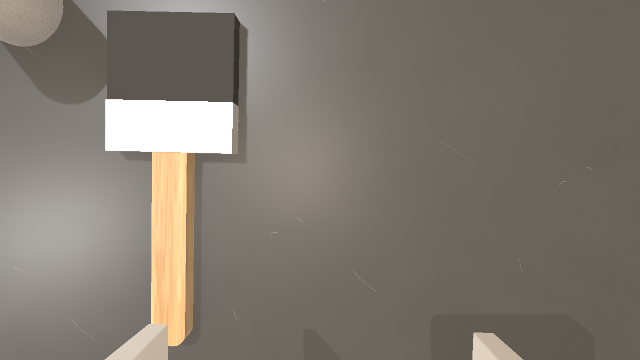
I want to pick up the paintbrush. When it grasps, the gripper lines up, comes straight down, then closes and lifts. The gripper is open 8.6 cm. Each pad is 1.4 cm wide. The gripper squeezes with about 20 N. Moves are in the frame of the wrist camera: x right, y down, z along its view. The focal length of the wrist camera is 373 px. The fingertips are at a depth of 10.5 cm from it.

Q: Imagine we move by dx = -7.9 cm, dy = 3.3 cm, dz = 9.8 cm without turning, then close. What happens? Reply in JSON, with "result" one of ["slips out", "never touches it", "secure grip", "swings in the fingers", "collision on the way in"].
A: {"result": "secure grip"}
